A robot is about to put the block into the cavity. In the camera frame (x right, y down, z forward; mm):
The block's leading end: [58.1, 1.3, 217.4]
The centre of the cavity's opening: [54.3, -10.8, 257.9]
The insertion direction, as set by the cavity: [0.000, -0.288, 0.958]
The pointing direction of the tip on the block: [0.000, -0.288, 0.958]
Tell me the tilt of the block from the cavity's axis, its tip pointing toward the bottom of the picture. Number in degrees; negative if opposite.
0.0
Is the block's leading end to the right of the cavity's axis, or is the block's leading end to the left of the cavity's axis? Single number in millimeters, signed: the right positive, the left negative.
3.8
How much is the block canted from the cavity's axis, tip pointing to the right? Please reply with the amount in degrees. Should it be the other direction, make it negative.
0.0
